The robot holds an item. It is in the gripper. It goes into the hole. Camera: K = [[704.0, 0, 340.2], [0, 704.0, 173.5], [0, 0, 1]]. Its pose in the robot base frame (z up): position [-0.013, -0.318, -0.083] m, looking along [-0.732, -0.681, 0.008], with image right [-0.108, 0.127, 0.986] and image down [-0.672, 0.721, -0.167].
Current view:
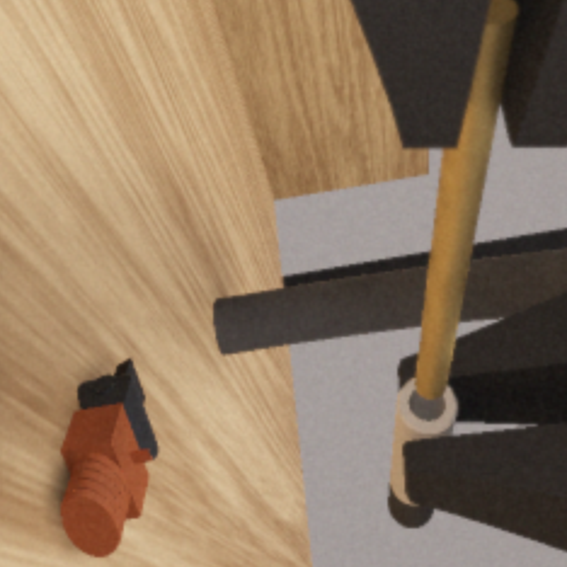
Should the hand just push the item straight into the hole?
Yes. It's lined up and straight, so slide it straight in.

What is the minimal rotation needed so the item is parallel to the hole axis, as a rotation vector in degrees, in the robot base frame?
[0, 0, 0]

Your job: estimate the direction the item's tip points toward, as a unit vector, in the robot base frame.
[-1.00, 0.00, -0.09]
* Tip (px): (430,384)
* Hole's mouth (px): (427,403)
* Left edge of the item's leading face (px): (415,381)
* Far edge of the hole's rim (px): (429,386)
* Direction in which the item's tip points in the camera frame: [0.02, 0.68, 0.73]
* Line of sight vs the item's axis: 27°

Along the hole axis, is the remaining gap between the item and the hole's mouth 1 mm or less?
No
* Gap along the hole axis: 6.3 mm
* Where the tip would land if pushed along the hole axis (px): (427,402)
